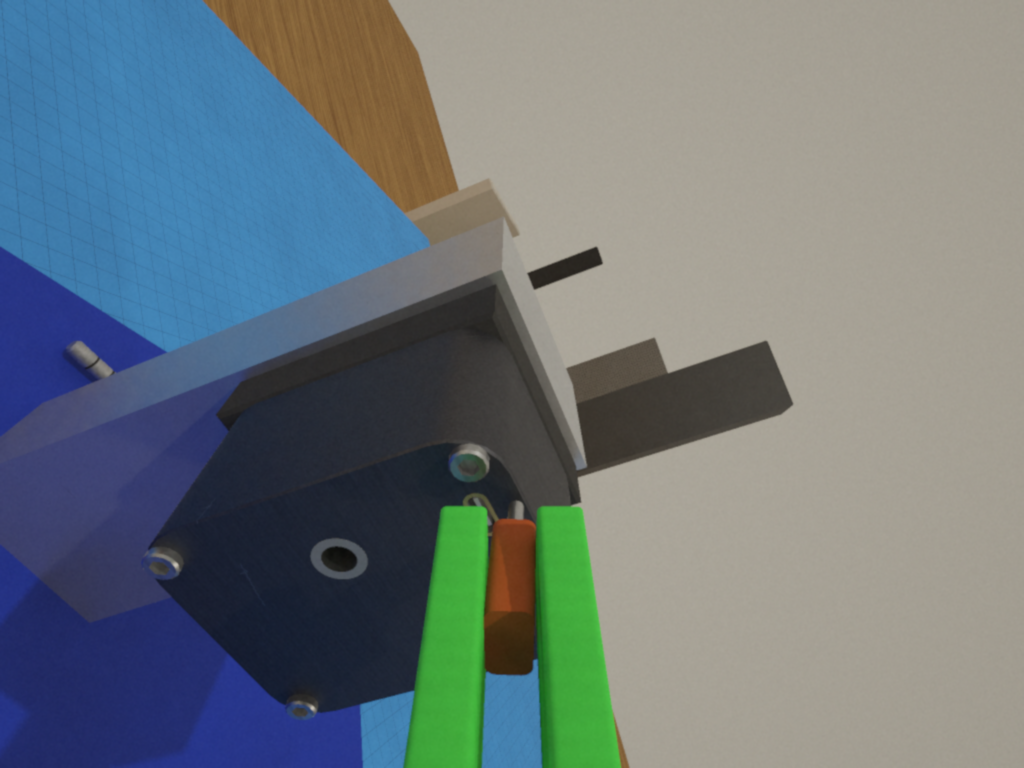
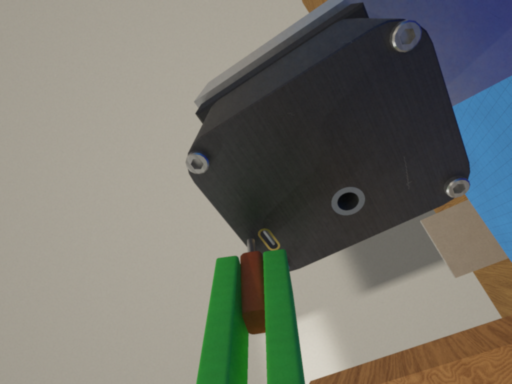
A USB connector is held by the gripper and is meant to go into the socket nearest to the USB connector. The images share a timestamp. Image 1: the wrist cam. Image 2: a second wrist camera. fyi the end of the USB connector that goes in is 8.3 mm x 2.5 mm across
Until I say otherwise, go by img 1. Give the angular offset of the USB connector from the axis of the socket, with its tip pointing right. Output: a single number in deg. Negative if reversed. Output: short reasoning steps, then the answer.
Tip at (516, 520)
20 mm back along its center line: (510, 606)
If it were straight, that would be at (517, 619)
The difference has a component of 6.6 px left
At about 7.12 px/mm, that's 6.6 / 7.12 = 0.9 mm
Its back end leans asin(0.9 / 20) = 3° that way, so its tip points right
Answer: 3
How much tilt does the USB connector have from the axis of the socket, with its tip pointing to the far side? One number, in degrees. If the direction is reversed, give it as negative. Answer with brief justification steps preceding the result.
Tip at (516, 520)
20 mm back along its center line: (510, 606)
If it were straight, that would be at (517, 619)
The difference has a component of 11.9 px to the near side
At about 4.8 px/mm, that's 11.9 / 4.8 = 2.5 mm
Its back end leans asin(2.5 / 20) = 7° that way, so its tip points to the far side
Answer: 7
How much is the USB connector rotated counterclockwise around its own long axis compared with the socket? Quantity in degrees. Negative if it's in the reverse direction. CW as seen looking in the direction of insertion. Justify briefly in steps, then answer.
Across its tip, its midline runs from (508, 520) to (523, 520)
Matched to the socket, that would run from (509, 522) to (522, 518)
So it's rolled about 22° clockwise
Answer: -22
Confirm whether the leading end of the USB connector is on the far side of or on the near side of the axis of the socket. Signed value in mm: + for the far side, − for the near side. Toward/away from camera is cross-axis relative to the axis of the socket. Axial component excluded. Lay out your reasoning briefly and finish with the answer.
Img 1: tip at (516, 520), socket at (482, 515)
Img 2: tip at (252, 246), socket at (269, 239)
Let g be the gap along the axis, d the offset away from img 1's camera, and s the offset to the right in img 1
s ≈ 5.7 mm
In img 1 it looks 0.6 mm out along the axis: 0.68 g + 0.74 d - 0.03 s = 0.6
In img 2 it looks 2.0 mm out along the axis: 0.63 g - 0.78 d + 0.07 s = 2.0
Solving: g = 1.8 mm, d = -0.6 mm
Answer: -0.6
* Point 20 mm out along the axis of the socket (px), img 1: (477, 610)
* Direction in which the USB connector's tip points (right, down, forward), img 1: [0.04, -0.39, 0.92]
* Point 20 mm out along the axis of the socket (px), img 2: (271, 285)
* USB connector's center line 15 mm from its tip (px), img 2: (255, 284)
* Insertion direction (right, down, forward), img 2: [0.00, -0.50, 0.87]
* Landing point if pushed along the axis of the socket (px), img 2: (252, 243)
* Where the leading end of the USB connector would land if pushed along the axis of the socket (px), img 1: (515, 513)
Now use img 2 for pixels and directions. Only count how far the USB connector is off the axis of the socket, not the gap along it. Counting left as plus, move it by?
-5.6 mm
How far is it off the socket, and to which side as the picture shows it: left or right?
5.6 mm to the left
